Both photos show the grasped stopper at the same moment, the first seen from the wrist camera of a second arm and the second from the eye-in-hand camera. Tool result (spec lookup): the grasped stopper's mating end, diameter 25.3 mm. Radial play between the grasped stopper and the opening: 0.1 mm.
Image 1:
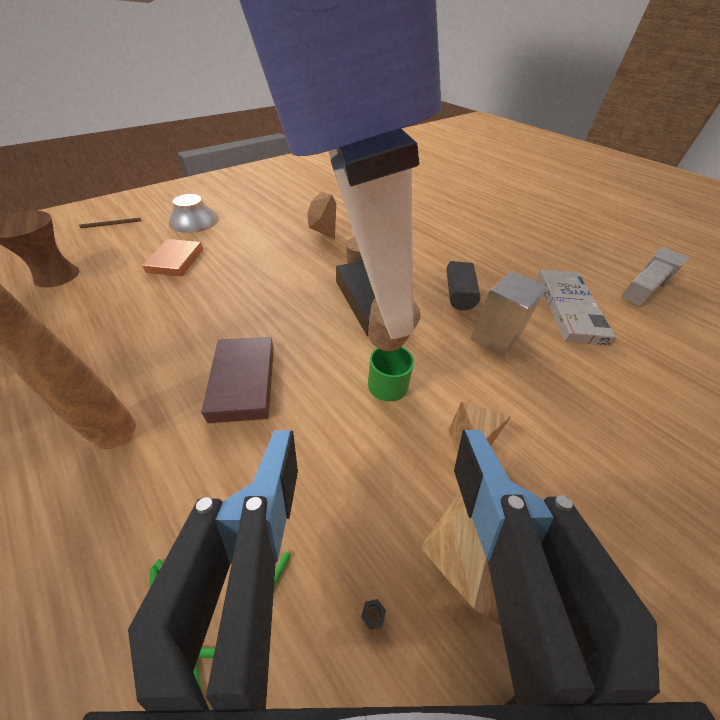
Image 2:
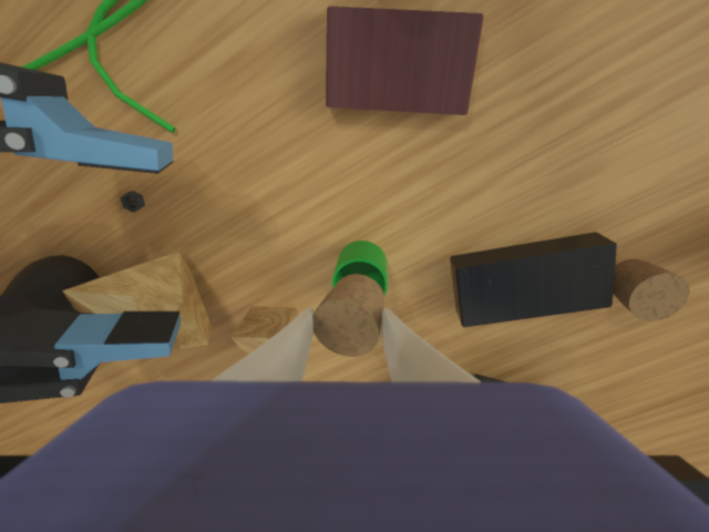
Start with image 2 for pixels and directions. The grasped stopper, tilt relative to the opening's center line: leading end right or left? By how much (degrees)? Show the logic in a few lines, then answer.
Leading end at [359, 296]
20 mm back along its center line: [346, 324]
If it were straight, that would be at [356, 321]
The difference has a component of 9.3 px left
At about 2.59 px/mm, that's 9.3 / 2.59 = 3.6 mm
Its back end leans asin(3.6 / 20) = 10° that way, so its leading end points right
Final answer: Right, 10°
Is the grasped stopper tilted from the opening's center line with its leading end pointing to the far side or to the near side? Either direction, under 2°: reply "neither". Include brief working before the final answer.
Leading end at [359, 296]
20 mm back along its center line: [346, 324]
If it were straight, that would be at [356, 321]
The difference has a component of 4.6 px to the far side
At about 2.19 px/mm, that's 4.6 / 2.19 = 2.1 mm
Its back end leans asin(2.1 / 20) = 6° that way, so its leading end points to the near side
Final answer: Near side
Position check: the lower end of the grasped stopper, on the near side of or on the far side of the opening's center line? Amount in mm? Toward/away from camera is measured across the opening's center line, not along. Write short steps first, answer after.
Image 2: leading end at [359, 296], opening at [359, 284]
Image 1: leading end at [386, 335], opening at [392, 359]
Let g be the gap along the axis, d the offset away from image 2's camera, and s the offset to the right in image 2
s ≈ 0.5 mm
In image 2 it looks 5.1 mm out along the axis: 0.46 g + 0.89 d = 5.1
In image 1 it looks 13.8 mm out along the axis: 0.67 g + 0.18 d + 0.72 s = 13.8
Solving: g = 21.5 mm, d = -5.4 mm
Final answer: Near side, 5.4 mm
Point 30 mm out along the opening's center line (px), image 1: [397, 325]
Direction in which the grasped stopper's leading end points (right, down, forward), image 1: [-0.15, 0.51, 0.84]
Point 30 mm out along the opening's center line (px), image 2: [355, 317]
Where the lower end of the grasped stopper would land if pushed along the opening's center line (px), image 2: [361, 275]
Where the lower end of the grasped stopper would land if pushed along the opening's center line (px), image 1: [383, 359]
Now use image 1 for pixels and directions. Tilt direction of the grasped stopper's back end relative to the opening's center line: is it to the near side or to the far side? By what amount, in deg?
Near side, 9°
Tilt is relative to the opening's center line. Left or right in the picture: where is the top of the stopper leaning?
Right
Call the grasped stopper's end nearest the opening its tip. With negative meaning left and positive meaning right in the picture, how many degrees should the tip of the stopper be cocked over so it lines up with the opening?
8°
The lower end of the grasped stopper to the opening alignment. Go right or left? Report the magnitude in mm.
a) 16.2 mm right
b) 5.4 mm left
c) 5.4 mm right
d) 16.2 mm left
c
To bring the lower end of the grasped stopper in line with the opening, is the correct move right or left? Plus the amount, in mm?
Right, 5.4 mm
